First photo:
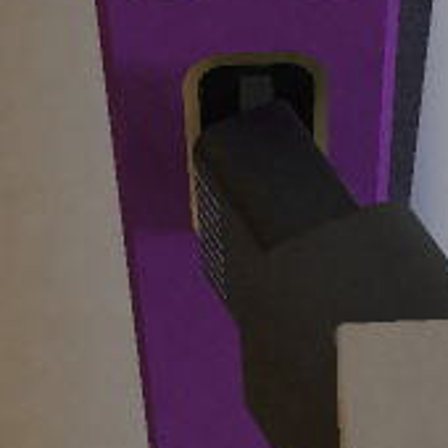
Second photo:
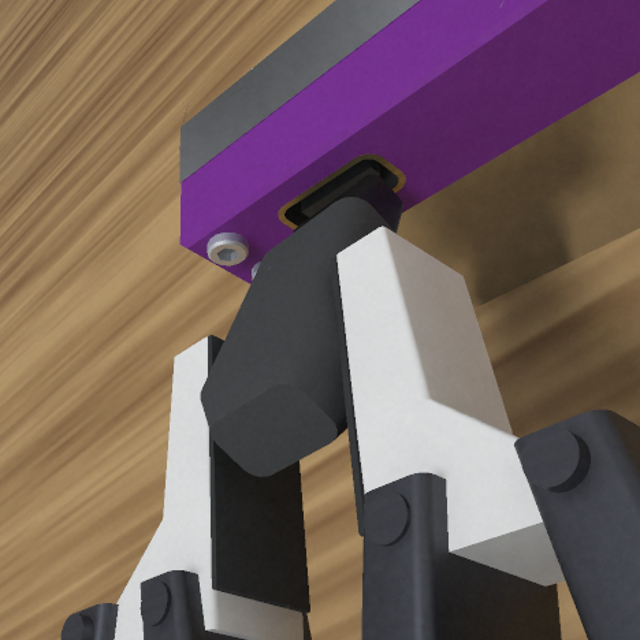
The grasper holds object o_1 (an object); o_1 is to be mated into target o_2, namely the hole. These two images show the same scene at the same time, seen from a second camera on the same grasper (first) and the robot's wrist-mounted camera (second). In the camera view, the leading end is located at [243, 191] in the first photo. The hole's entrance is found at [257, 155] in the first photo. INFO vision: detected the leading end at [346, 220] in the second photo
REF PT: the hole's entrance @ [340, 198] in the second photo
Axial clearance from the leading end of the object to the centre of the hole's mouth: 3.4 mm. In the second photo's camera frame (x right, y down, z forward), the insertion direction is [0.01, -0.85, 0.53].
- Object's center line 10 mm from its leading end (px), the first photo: [315, 298]
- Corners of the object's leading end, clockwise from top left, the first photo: [188, 132], [288, 90], [291, 243], [202, 282]
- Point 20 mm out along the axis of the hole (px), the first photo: [265, 389]
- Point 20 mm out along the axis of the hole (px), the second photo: [352, 316]
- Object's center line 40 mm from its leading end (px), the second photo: [285, 396]
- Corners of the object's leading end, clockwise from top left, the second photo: [288, 232], [374, 168], [408, 206], [321, 267]
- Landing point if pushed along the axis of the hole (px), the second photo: [344, 201]
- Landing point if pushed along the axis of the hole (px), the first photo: [242, 155]
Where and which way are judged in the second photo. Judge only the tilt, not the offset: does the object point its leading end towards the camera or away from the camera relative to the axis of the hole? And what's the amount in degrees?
Away, 24.0°
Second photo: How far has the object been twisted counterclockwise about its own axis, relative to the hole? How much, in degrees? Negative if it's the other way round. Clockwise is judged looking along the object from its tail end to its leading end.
+1.8
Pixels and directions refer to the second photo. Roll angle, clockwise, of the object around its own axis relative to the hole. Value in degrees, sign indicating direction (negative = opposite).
-1.8
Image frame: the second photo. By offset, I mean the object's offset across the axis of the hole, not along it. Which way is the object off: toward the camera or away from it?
Away from the camera, 0.9 mm.
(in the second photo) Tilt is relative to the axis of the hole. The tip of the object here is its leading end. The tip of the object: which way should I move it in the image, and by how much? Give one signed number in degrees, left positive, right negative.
12.1°
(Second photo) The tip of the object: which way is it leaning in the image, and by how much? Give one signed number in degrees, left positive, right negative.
-12.1°
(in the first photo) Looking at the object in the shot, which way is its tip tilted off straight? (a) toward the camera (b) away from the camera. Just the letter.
a
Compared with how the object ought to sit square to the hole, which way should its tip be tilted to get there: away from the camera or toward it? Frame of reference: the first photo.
Away from the camera
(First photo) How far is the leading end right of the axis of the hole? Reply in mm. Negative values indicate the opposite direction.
-1.0
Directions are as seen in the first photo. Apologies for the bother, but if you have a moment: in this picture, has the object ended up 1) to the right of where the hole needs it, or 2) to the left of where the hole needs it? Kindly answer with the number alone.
2
